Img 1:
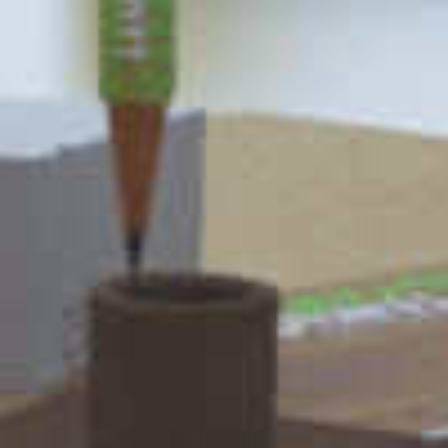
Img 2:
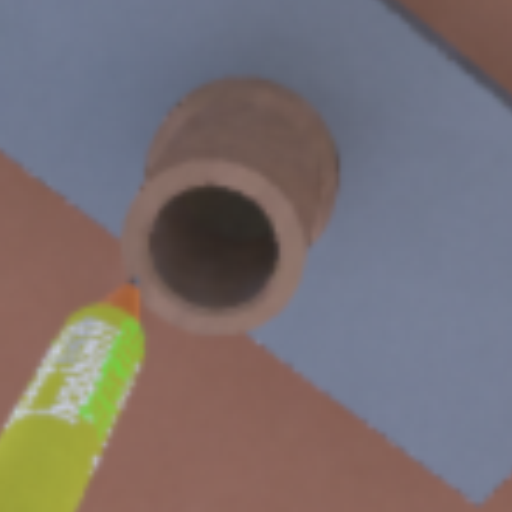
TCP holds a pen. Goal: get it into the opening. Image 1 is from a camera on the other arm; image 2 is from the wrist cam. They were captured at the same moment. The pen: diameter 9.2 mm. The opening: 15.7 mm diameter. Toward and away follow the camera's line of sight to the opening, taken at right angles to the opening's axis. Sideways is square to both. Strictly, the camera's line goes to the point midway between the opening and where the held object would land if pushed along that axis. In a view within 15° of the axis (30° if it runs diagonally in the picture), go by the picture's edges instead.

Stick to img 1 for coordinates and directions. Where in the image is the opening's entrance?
(183, 289)

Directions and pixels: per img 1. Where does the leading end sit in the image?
(134, 273)

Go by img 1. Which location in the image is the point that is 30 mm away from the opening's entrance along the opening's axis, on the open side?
(188, 30)

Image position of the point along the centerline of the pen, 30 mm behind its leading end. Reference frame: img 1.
(137, 23)

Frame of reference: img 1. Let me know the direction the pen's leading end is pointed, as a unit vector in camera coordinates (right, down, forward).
[0.00, 0.98, 0.19]

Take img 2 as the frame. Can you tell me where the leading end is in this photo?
(136, 280)

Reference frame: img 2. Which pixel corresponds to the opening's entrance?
(212, 249)

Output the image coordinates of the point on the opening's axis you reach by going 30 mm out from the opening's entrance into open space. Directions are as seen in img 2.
(175, 340)

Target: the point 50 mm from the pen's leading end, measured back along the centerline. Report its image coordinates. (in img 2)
(46, 455)

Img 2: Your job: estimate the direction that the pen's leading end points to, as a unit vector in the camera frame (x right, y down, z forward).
[0.03, -0.41, 0.91]

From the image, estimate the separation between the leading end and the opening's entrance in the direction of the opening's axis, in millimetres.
0 mm

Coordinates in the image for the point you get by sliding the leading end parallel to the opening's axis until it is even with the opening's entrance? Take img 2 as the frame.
(136, 279)

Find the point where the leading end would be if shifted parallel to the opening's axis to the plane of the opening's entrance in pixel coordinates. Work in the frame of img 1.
(134, 274)

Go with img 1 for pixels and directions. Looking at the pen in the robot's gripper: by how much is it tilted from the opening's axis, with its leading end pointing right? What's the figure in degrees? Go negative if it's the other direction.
0.0

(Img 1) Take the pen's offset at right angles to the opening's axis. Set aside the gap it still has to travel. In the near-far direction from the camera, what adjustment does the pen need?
Move it nearer the camera.

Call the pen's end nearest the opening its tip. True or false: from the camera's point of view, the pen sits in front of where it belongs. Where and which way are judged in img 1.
False

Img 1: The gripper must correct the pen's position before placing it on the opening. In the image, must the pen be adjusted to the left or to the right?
To the right
